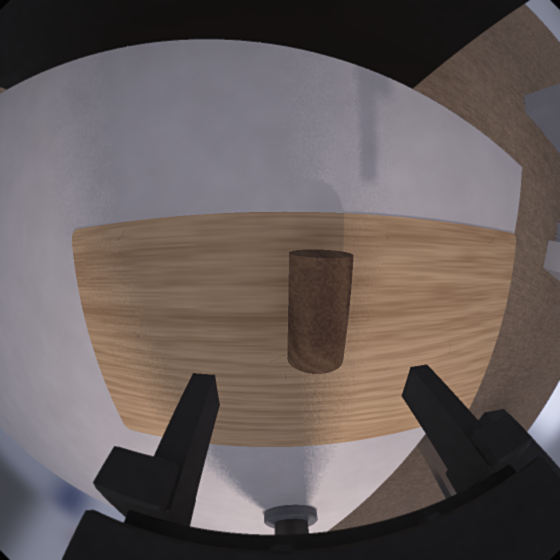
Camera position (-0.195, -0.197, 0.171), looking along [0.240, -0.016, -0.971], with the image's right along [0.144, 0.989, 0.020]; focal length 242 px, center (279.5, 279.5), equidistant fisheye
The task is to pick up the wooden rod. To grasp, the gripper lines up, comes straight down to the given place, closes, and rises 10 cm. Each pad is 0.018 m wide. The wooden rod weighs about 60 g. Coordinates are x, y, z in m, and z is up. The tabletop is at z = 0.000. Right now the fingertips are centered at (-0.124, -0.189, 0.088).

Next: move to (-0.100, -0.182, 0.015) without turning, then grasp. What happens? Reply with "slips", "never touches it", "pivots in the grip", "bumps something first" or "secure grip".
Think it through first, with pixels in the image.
Open fingertips: (256, 350) and (367, 347)
Their height above the table: 0.015 m
Way in: clear.
The fingers overlap it by 0.026 m from their tips.
Width at the pads: 0.040 m
Once gripped, the pads press on it head-on.
Weight: about 60 g
Center of mass: (318, 309), 0.035 m horizontally from the middle of where it's gripped
The pads can hold that.
Answer: secure grip
